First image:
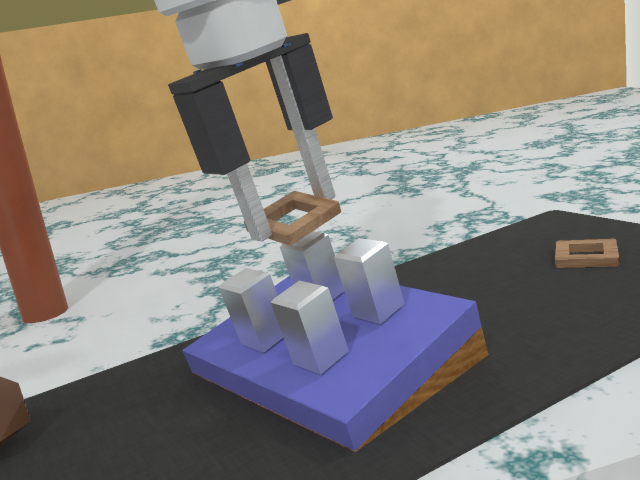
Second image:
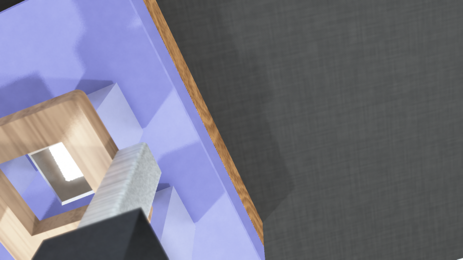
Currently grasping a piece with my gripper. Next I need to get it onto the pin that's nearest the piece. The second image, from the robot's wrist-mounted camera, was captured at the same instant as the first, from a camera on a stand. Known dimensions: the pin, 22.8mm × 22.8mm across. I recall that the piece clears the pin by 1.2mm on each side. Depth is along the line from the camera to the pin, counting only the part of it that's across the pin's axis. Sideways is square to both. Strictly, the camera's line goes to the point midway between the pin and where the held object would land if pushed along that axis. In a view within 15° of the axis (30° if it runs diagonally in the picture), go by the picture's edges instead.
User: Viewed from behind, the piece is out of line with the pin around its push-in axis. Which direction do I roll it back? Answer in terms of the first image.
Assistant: Counterclockwise

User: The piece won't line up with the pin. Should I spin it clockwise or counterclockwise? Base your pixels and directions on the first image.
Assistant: Spin it 2° counterclockwise.

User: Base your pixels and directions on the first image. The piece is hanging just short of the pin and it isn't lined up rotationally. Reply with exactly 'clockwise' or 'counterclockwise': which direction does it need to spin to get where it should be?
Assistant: counterclockwise

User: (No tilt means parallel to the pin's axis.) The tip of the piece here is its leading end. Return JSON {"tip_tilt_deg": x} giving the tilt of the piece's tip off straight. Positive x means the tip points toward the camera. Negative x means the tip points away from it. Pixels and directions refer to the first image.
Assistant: {"tip_tilt_deg": -5}

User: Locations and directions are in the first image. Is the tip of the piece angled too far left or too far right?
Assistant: Too far left

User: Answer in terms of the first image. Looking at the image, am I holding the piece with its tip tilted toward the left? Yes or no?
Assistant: Yes

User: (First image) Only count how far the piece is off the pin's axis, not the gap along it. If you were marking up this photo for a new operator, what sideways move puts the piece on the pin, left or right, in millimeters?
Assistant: Right, 2.2 mm

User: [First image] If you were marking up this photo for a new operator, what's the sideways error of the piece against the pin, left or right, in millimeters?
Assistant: Left, 2.2 mm

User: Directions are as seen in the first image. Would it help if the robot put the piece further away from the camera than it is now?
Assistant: No
